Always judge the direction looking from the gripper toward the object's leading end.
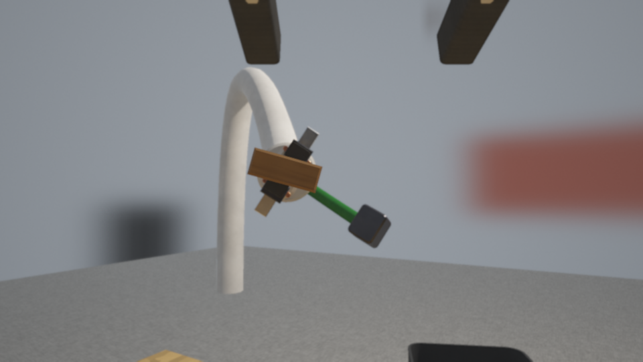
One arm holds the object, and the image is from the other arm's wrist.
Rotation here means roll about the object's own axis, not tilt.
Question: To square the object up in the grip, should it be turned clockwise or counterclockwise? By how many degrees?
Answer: counterclockwise, 17 degrees
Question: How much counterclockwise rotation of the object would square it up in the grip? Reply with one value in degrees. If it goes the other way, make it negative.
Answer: 17
